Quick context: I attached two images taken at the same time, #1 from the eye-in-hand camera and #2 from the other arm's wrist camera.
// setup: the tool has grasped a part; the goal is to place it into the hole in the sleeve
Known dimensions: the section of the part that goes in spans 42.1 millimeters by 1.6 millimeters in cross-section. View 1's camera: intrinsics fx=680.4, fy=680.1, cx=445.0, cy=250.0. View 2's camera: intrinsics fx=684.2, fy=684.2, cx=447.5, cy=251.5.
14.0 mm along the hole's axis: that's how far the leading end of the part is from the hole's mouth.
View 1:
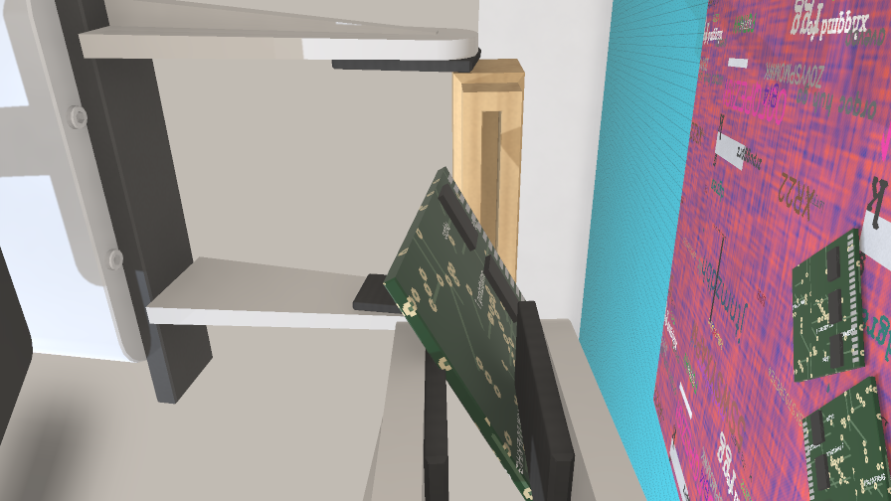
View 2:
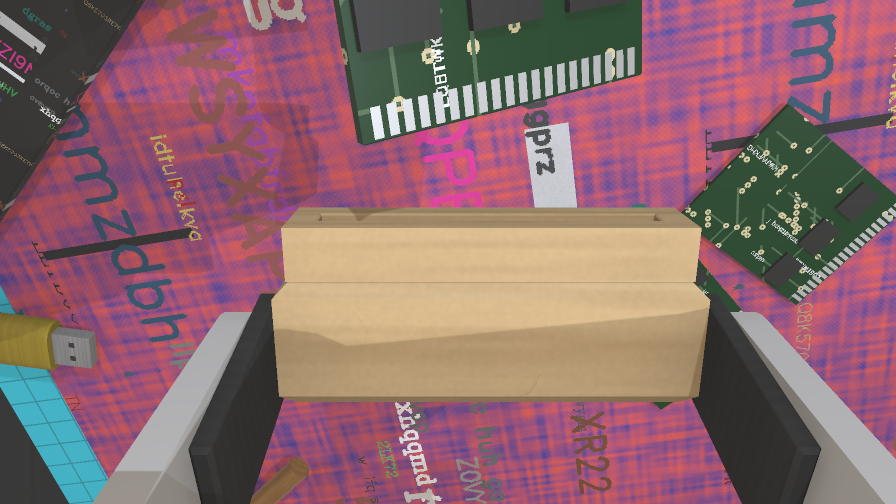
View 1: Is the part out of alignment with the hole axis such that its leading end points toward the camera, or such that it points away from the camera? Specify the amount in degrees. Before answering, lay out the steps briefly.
If it were straight, the part would be seen about 29° from end-on
It's seen about 22° from end-on
Its rear end leans 29 - 22 = 7° toward the camera, so its leading end points away from the camera
Answer: Away, 7°
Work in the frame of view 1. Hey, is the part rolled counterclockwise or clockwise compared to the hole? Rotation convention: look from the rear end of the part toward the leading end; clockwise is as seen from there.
Counterclockwise
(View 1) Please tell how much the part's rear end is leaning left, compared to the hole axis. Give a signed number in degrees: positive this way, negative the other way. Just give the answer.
6
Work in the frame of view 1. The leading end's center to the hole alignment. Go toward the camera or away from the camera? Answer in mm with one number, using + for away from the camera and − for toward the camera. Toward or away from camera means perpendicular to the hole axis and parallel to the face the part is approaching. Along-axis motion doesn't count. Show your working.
View 1: leading end at [500, 265], hole at [490, 219]
View 2: leading end at [513, 106], hole at [488, 217]
Let g be the gap along the axis, d the offset away from view 1's camera, and s the offset to the right in view 1
s ≈ 0.4 mm
In view 1 it looks 8.6 mm out along the axis: 0.42 g + 0.91 d = 8.6
In view 2 it looks 13.9 mm out along the axis: 0.97 g + 0.06 d + 0.24 s = 13.9
Solving: g = 14.0 mm, d = 3.0 mm
Answer: -3.0
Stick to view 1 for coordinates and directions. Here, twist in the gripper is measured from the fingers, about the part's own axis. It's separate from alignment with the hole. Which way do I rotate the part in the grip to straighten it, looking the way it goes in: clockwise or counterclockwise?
clockwise
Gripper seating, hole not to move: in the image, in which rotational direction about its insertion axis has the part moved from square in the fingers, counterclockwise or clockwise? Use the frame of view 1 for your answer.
Counterclockwise
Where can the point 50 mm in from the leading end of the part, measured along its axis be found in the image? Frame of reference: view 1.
[487, 426]
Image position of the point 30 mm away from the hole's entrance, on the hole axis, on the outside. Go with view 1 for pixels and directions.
[504, 297]
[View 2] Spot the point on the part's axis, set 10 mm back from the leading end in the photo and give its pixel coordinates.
[507, 22]
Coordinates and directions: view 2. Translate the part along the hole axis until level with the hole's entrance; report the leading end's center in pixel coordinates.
[510, 215]
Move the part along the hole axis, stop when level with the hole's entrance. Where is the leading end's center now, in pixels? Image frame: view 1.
[494, 233]
